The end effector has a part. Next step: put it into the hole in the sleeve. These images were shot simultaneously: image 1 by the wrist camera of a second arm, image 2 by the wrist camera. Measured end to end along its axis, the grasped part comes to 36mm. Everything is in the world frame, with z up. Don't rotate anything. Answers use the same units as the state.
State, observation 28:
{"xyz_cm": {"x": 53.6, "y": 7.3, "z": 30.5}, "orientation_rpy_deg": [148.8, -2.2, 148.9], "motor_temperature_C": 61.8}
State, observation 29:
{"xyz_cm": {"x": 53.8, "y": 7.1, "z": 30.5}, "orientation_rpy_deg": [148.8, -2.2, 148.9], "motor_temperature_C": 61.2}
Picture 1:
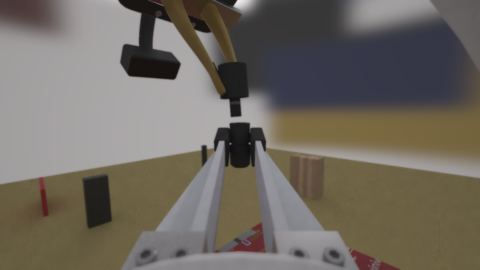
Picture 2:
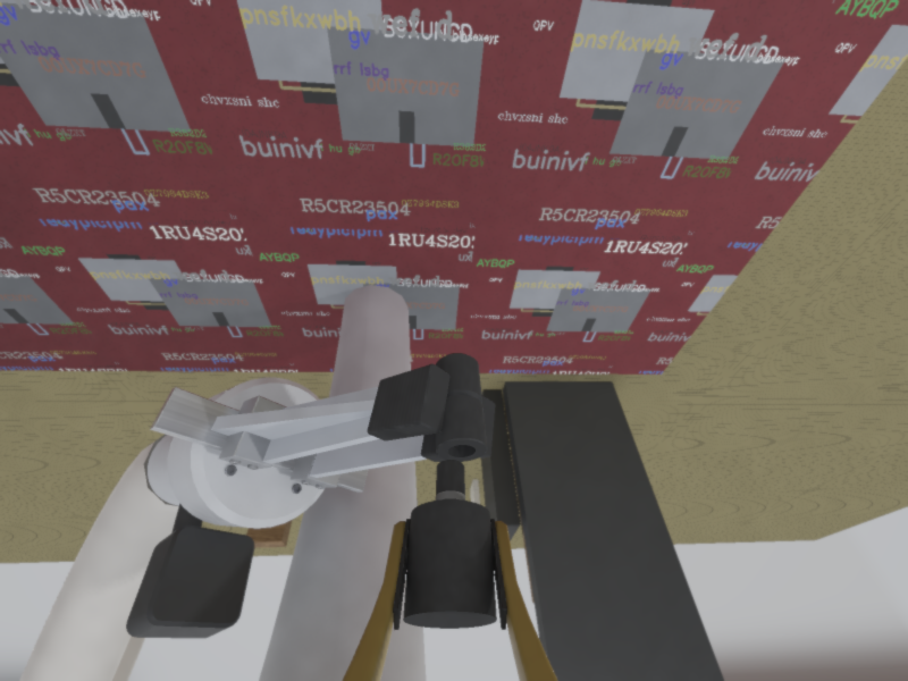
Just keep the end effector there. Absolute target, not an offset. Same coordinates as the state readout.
{"x": 53.8, "y": 7.1, "z": 30.5}
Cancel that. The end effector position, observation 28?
{"x": 53.6, "y": 7.3, "z": 30.5}
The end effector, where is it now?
{"x": 53.8, "y": 7.1, "z": 30.5}
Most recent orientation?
[148.8, -2.2, 148.9]
